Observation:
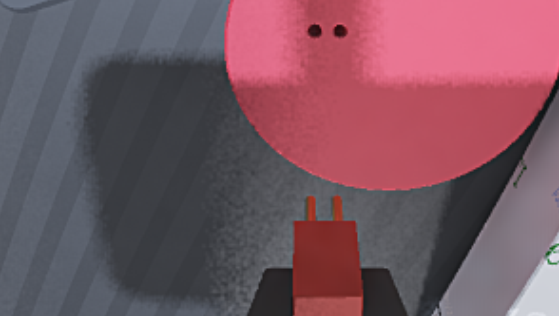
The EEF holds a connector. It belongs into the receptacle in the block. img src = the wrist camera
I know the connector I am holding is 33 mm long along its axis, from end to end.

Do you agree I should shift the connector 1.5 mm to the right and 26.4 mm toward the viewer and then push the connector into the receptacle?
Not yet. Swing the connector's back end 4° away from the viewer, pivoting on its tip. Then make that move, and push it straight in.
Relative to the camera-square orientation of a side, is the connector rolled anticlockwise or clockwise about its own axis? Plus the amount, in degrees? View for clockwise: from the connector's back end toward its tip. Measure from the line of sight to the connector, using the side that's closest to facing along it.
Clockwise, 2°
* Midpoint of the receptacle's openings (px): [327, 31]
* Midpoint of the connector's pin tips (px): [323, 199]
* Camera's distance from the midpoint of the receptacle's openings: 16.4 cm
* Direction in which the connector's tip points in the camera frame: [-0.06, -0.30, 0.95]
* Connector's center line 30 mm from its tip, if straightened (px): [325, 306]
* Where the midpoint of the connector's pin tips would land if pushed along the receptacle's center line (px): [322, 141]
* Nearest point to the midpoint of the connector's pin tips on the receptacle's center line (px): [328, 81]
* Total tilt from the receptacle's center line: 4°
